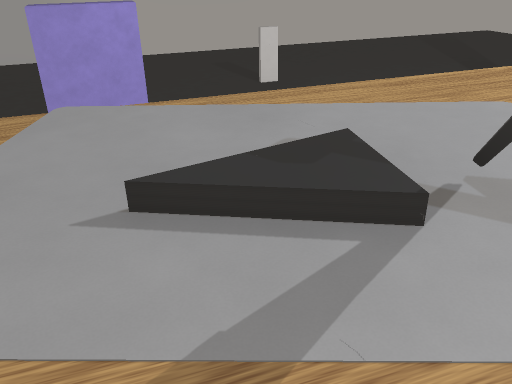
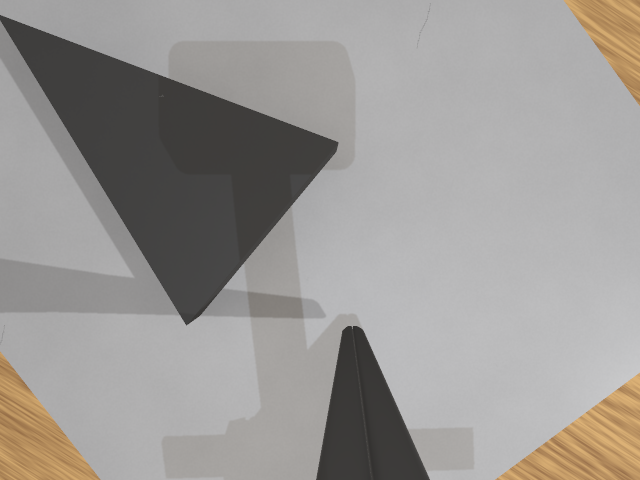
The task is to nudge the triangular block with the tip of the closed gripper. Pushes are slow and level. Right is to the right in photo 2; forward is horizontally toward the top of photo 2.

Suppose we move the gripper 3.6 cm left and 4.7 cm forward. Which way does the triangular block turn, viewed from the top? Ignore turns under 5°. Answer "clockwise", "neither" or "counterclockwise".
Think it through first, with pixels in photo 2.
The push goes from (352, 330) to (237, 180).
In photo 2, it goes mostly up.
The center of mass is at (182, 165).
The push's line passes right of the center of mass.
Pushing up, right of the center of mass, turns it counterclockwise.
Answer: counterclockwise

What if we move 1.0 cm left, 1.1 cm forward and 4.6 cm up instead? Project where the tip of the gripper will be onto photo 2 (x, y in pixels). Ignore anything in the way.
(320, 338)

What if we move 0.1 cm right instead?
(356, 330)
